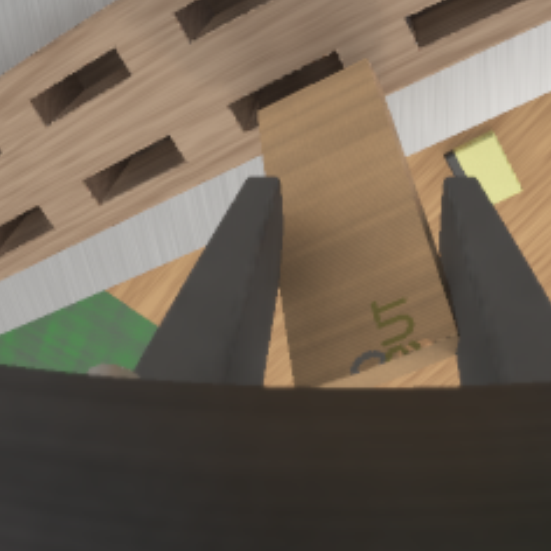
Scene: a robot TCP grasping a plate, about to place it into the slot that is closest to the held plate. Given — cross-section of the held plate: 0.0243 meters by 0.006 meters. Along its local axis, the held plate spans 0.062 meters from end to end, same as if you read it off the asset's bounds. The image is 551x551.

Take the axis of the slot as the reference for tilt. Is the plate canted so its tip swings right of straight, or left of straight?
Left
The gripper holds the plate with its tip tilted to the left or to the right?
The tip is tilted to the left.
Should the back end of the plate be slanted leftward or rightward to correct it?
It should be slanted leftward.
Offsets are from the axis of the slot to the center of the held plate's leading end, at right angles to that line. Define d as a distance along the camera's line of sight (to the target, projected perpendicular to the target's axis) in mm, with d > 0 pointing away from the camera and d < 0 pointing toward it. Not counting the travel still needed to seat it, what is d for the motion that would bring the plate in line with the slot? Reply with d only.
3
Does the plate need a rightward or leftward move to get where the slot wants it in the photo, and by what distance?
Leftward, 6 mm
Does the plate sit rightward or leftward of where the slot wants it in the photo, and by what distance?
Rightward, 6 mm
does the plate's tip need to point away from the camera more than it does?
yes
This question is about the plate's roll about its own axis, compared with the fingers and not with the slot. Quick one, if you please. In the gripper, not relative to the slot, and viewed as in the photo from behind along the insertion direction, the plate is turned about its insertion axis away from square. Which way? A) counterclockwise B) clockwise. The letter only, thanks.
A
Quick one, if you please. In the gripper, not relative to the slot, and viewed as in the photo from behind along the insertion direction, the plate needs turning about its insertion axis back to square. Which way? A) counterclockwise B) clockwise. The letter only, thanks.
B
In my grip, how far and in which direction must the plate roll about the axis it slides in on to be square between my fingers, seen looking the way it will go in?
25° clockwise
